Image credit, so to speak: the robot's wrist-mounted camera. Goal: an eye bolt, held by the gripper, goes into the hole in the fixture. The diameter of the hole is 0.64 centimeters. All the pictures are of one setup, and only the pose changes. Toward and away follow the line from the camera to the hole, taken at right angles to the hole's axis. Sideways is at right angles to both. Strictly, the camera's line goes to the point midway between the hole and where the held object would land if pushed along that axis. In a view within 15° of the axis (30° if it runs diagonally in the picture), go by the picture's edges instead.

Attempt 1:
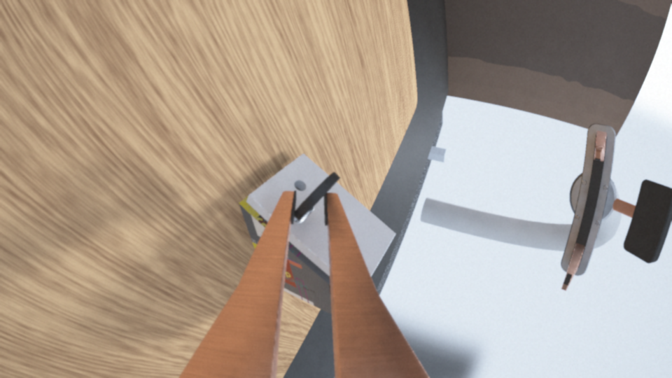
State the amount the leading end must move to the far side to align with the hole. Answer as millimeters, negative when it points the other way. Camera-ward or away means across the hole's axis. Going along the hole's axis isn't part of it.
17
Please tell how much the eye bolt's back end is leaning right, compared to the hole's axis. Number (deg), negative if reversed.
4.2
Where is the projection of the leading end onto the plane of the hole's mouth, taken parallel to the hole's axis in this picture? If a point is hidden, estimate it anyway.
(297, 218)
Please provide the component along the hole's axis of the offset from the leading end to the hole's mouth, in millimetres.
0 mm

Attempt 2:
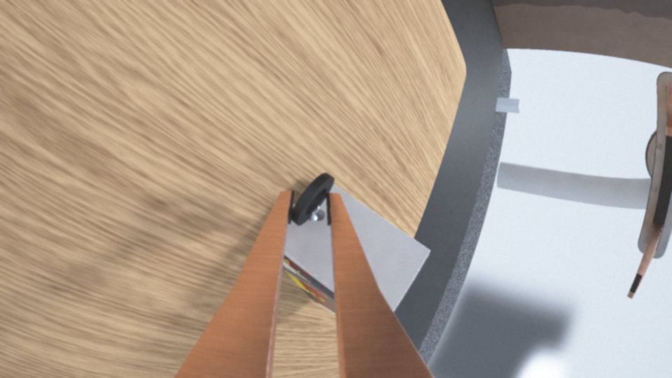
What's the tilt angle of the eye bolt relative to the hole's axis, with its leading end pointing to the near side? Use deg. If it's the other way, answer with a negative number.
-5.3
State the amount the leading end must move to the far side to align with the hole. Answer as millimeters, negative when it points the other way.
2
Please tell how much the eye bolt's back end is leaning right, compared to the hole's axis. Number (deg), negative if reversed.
0.0
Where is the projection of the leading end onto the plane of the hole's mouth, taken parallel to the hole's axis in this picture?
(311, 217)
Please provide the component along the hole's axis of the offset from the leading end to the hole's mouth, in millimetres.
2 mm

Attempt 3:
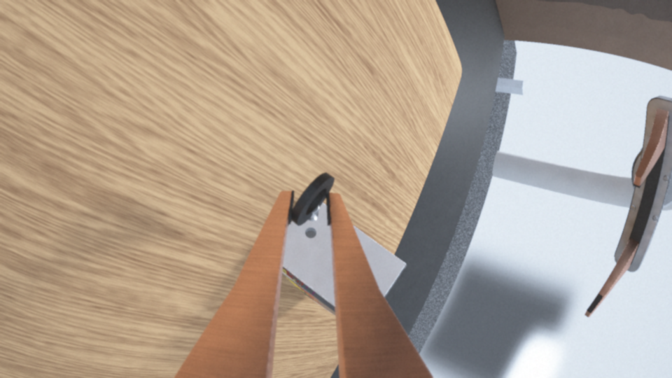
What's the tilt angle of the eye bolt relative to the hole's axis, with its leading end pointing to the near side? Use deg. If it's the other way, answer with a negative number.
0.0
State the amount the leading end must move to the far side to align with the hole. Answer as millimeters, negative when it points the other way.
0
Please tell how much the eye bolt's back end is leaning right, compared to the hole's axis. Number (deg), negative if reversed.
0.0
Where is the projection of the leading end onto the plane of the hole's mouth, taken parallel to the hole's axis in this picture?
(310, 232)
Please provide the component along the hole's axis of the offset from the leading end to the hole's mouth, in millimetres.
29 mm

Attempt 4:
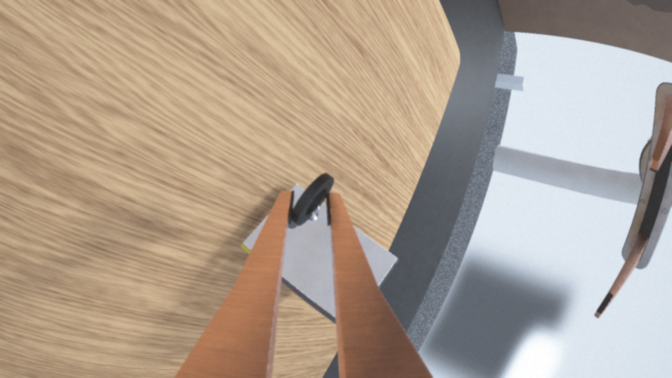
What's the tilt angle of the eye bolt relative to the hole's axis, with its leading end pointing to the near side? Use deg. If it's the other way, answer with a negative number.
0.0
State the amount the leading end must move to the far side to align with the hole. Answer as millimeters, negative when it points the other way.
1
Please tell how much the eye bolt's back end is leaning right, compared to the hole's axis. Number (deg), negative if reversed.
0.0
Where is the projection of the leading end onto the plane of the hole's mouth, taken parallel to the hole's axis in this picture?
(311, 224)
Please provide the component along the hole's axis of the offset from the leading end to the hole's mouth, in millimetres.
14 mm

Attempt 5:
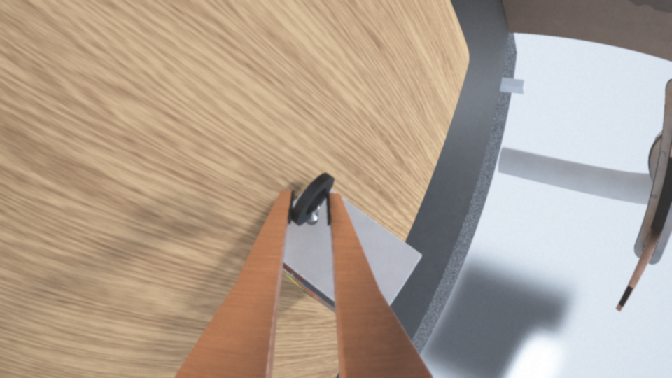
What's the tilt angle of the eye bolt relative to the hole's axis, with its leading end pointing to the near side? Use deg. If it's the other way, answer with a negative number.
-0.2
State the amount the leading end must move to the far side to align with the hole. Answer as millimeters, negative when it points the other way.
0
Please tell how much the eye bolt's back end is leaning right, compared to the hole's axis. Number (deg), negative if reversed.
0.0
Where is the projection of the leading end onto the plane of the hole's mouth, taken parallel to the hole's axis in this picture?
(311, 219)
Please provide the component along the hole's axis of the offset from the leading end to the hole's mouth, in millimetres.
5 mm

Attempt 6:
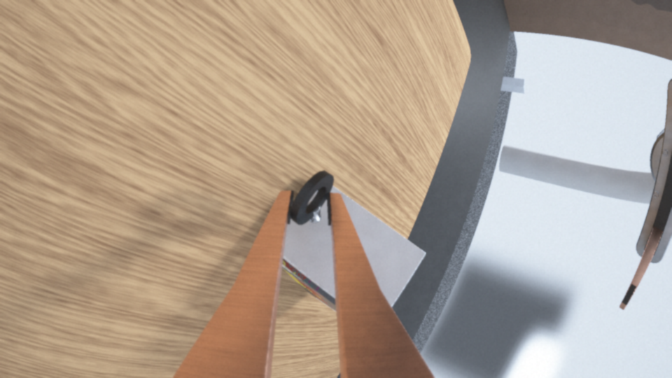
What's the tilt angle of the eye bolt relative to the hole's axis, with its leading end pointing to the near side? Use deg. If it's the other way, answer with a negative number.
3.3
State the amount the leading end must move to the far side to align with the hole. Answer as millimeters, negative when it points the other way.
1
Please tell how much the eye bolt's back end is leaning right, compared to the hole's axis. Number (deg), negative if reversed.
-4.3
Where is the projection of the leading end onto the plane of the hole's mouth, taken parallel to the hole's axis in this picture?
(314, 219)
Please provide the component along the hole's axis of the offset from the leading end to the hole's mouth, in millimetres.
3 mm

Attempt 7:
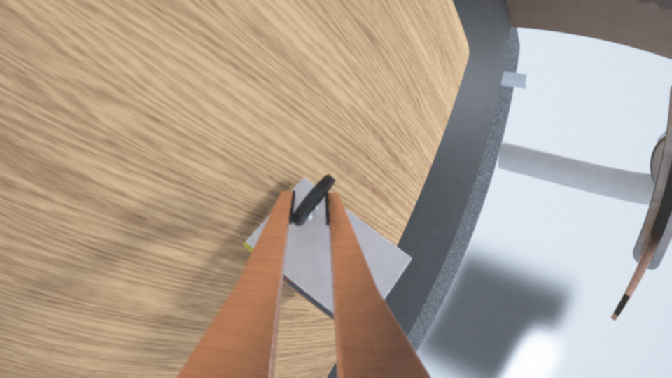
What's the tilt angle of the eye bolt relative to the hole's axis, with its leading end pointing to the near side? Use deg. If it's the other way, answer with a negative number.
-0.7
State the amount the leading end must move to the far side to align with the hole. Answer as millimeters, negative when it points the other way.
-1
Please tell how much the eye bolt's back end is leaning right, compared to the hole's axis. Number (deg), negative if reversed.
7.8
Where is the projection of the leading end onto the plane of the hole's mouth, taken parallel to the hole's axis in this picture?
(306, 216)
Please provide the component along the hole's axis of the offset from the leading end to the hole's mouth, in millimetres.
3 mm

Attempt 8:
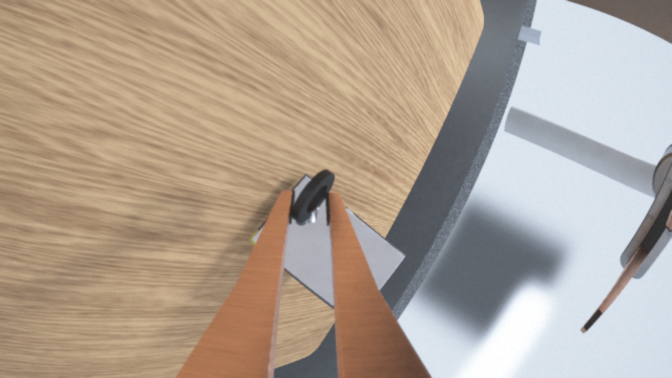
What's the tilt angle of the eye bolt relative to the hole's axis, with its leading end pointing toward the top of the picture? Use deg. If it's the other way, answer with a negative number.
-21.6
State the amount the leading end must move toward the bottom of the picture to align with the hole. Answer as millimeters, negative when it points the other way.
0
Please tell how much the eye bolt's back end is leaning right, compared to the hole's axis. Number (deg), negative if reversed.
4.0
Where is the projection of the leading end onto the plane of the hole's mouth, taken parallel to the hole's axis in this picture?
(309, 220)
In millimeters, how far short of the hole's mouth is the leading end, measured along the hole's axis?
Unclear when looking along the axis: roughly 9 to 24 mm. A side view would help.
